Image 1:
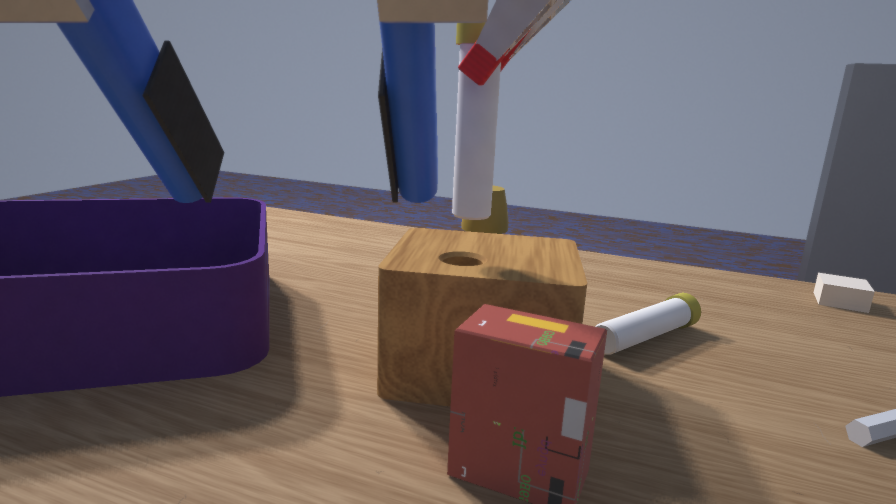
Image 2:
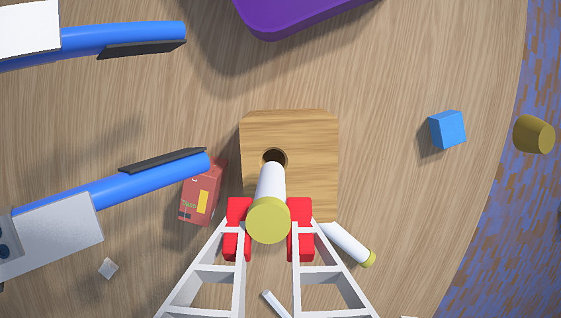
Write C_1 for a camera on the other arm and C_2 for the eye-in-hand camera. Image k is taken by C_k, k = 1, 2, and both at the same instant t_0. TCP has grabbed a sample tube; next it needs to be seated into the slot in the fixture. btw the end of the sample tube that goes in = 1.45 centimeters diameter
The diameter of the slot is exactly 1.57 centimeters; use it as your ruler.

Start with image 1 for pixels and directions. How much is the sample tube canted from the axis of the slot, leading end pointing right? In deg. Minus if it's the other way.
0
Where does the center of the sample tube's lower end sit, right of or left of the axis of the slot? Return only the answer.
right
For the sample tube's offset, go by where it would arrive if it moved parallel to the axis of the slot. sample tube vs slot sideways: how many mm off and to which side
2 mm, right
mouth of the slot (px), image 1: [462, 258]
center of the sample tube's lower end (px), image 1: [471, 215]
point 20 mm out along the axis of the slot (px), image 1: [465, 207]
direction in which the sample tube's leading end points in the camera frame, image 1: [-0.04, 0.96, 0.28]
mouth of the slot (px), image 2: [273, 161]
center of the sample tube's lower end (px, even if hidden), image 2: [272, 172]
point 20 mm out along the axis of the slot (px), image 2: [272, 170]
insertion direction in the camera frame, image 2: [0.00, -0.25, 0.97]
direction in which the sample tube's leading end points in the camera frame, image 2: [0.00, -0.25, 0.97]
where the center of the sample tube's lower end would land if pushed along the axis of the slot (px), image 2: [273, 164]
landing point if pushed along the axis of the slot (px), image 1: [468, 259]
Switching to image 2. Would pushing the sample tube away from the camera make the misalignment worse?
Yes
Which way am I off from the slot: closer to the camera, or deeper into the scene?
Deeper into the scene.
